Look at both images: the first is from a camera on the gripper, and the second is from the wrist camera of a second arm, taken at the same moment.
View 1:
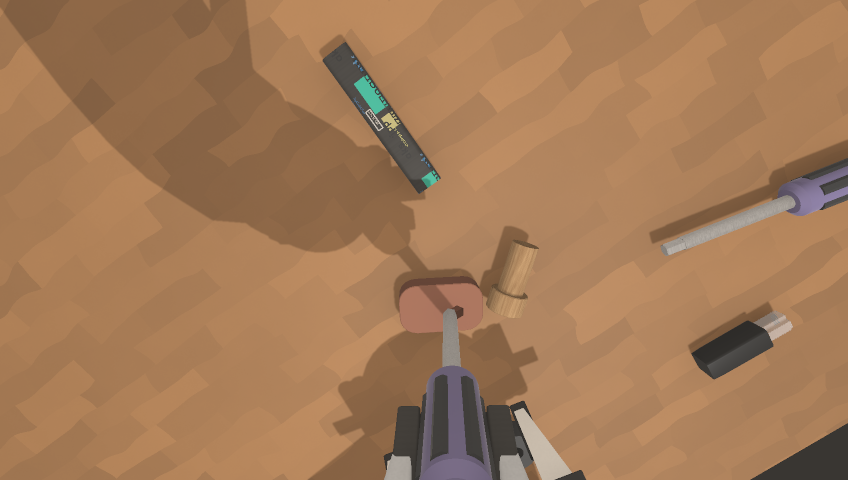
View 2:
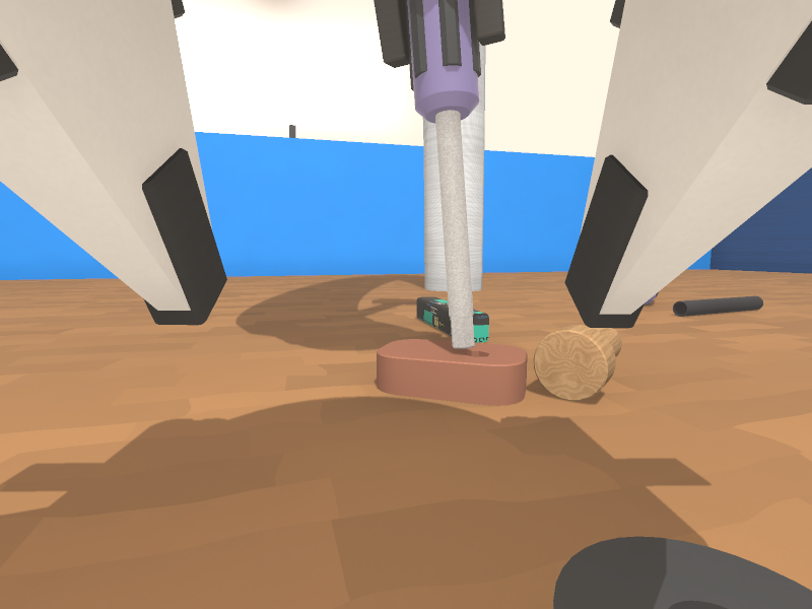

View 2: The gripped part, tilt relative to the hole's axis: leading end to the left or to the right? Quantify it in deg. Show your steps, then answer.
Leading end at [463, 347]
50 mm back along its center line: [452, 186]
If it were straight, that would be at [465, 183]
The difference has a component of 13.7 px to the left
At about 3.32 px/mm, that's 13.7 / 3.32 = 4.1 mm
Its rear end leans asin(4.1 / 50) = 5° that way, so its leading end points to the right
Final answer: Right, 5 degrees
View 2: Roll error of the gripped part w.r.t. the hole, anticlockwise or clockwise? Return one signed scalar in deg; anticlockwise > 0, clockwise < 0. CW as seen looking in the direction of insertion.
18
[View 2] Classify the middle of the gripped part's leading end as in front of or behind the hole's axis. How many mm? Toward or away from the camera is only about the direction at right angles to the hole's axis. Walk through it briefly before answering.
View 2: leading end at [463, 347], hole at [476, 354]
View 1: leading end at [449, 314], hole at [457, 312]
Let g be the gap along the axis, d the offset away from view 2's camera, and s the offset to the right in view 2
s ≈ -4.2 mm
In view 2 it looks 1.9 mm out along the axis: 0.97 g + 0.23 d = 1.9
In view 1 it looks 0.0 mm out along the axis: 0.43 g - 0.9 d + 0.06 s = 0.0
Solving: g = 1.8 mm, d = 0.6 mm
Final answer: Behind, 0.6 mm
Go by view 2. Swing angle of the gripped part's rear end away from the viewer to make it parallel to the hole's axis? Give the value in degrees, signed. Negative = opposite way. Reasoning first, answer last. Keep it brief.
If it were straight, the gripped part would be seen about 77° from end-on
It's seen about 82° from end-on
Its rear end leans 82 - 77 = 5° away from the viewer, so its leading end points toward the viewer
Final answer: -5
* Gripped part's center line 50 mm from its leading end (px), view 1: [451, 357]
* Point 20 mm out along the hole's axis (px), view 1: [462, 328]
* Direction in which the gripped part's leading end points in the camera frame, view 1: [0.05, -0.19, 0.98]
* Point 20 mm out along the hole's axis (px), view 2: [478, 289]
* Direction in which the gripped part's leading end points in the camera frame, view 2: [0.07, 1.00, 0.04]
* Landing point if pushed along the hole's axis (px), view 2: [463, 353]
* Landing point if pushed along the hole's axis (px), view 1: [449, 312]
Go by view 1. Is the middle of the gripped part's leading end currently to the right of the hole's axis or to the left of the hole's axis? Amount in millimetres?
Left, 4.2 mm
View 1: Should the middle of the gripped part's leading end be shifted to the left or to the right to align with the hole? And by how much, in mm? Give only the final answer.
Right, 4.2 mm
